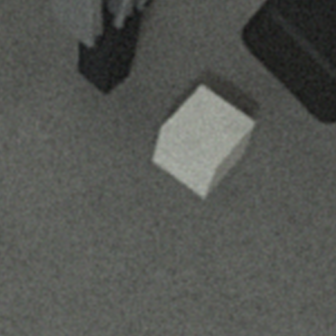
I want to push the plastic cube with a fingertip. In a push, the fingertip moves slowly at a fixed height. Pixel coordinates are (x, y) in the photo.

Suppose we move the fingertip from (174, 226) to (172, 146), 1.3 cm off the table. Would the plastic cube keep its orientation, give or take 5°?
No
